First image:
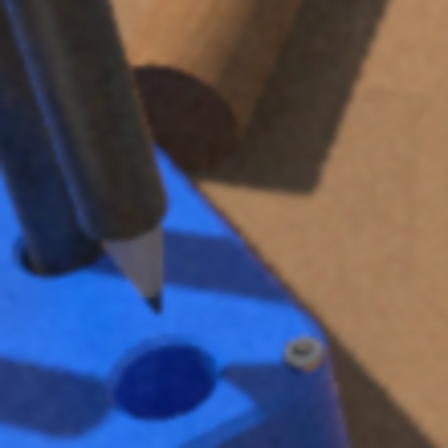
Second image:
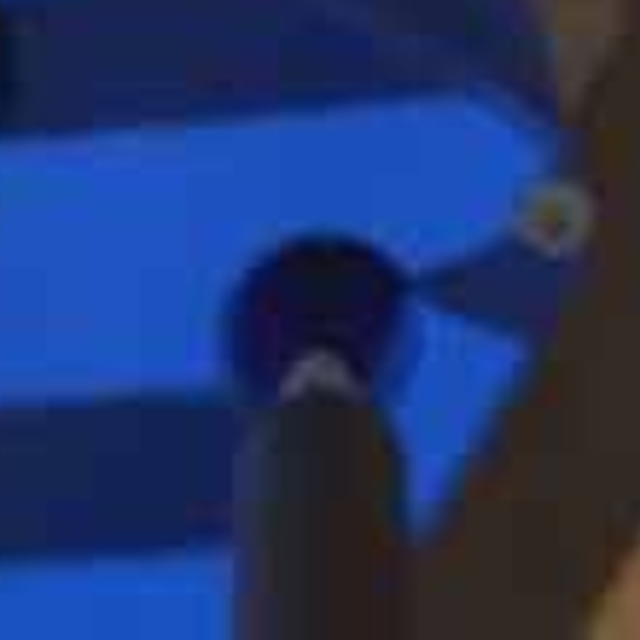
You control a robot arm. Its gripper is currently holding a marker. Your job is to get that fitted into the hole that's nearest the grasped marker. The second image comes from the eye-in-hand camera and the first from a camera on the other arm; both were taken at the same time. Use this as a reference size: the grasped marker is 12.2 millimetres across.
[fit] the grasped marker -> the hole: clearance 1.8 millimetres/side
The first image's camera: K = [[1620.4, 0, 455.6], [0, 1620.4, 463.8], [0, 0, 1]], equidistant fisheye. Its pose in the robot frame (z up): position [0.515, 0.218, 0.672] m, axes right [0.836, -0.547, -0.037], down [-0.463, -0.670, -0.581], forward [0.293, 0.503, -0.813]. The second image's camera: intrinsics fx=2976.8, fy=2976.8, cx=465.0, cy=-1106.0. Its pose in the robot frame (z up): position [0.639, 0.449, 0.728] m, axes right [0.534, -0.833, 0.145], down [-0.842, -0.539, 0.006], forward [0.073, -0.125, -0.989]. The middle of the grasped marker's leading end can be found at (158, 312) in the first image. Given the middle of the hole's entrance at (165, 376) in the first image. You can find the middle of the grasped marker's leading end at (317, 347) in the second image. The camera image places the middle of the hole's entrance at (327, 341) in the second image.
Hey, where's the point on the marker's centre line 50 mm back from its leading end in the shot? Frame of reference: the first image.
(67, 27)

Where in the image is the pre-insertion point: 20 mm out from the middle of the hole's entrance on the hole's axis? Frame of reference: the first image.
(131, 273)

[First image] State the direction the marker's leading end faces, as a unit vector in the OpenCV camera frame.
[0.10, 0.63, 0.77]

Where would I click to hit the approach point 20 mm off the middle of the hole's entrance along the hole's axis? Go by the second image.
(325, 457)

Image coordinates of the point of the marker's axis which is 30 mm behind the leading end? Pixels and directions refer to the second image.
(324, 556)

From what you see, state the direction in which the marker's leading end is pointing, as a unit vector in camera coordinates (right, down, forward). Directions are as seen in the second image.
[-0.06, 0.02, 1.00]

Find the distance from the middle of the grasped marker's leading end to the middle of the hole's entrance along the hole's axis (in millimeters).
9.5 mm

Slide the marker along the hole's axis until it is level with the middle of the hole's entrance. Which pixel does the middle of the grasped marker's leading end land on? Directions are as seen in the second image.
(318, 296)

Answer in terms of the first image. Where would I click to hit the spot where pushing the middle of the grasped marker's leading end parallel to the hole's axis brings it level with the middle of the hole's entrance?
(173, 359)

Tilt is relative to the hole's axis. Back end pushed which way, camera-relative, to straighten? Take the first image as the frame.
Away from the camera.

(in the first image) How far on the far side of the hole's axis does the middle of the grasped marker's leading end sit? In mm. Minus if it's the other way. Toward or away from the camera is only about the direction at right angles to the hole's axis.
3.0

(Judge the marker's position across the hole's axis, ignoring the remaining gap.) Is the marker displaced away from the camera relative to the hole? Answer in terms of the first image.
Yes
